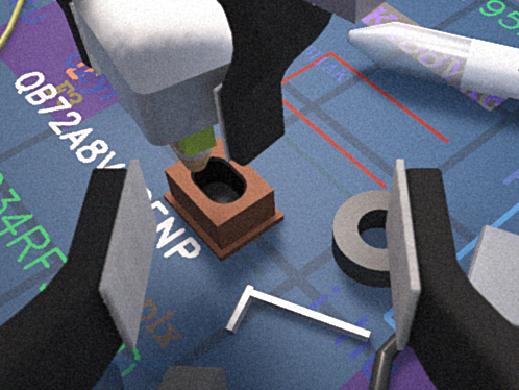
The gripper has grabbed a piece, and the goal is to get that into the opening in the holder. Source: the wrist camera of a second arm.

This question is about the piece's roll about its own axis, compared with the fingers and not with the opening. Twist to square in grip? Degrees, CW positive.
-18°
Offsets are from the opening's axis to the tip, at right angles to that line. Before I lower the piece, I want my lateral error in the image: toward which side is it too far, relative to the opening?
The left.
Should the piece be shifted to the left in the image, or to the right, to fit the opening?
It should be shifted to the right.
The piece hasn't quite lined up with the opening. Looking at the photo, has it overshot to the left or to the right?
It has overshot to the left.
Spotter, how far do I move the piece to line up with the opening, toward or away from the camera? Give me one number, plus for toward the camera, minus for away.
-4.5 mm
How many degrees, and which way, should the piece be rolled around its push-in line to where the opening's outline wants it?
9° counterclockwise.
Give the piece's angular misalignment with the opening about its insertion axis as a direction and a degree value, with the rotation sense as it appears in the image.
clockwise 9 deg
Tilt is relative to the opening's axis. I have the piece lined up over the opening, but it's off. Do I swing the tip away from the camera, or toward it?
Away from the camera.
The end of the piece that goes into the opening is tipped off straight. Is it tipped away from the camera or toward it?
toward
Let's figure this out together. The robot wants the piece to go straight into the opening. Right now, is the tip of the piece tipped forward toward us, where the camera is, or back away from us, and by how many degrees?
Forward toward us, 4 degrees.
